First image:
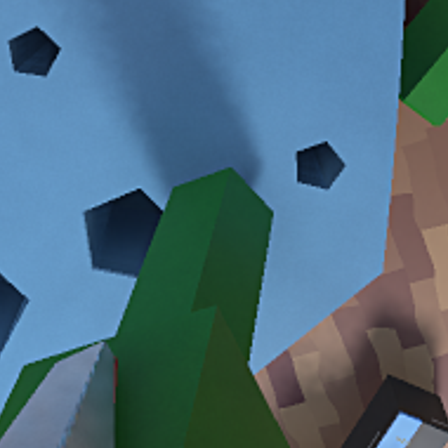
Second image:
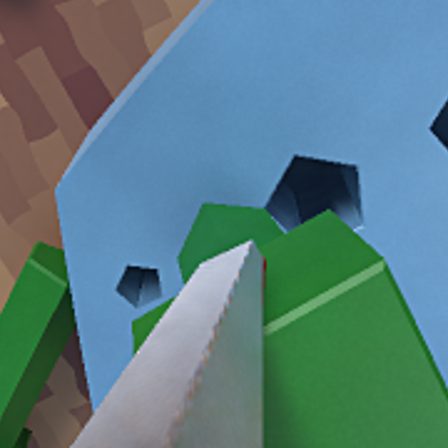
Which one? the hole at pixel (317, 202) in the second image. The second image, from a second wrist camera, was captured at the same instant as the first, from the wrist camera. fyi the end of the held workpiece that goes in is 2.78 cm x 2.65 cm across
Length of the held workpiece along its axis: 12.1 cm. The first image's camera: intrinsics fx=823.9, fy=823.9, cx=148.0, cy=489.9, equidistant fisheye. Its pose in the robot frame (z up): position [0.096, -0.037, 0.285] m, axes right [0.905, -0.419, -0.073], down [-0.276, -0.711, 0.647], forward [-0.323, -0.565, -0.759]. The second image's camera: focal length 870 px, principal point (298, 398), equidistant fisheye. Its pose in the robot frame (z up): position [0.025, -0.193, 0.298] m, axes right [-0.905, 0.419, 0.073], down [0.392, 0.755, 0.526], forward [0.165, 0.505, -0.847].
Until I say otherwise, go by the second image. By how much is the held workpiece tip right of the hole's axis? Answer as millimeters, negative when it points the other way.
-26.3
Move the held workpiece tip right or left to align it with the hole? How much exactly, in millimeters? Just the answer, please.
right, 26.3 mm
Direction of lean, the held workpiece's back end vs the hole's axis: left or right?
right
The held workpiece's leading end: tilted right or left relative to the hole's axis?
left
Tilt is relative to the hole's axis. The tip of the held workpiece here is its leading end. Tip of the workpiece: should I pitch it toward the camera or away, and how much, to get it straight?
Toward, 7°
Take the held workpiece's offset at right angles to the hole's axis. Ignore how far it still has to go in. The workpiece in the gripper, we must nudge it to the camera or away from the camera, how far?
To the camera, 7.6 mm.
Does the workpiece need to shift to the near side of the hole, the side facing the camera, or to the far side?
near
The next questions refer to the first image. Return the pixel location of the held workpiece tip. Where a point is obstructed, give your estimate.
(220, 211)
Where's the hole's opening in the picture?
(129, 236)
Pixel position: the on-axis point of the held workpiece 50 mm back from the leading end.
(192, 314)
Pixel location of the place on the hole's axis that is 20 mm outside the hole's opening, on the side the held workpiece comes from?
(122, 265)
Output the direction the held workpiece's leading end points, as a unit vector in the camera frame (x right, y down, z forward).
[0.20, -0.73, 0.66]
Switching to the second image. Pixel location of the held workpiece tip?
(228, 245)
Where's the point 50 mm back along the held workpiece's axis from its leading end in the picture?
(254, 299)
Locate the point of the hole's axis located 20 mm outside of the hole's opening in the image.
(324, 227)
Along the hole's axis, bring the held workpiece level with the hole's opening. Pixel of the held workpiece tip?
(228, 239)
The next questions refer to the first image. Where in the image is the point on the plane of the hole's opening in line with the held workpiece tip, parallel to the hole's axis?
(220, 205)
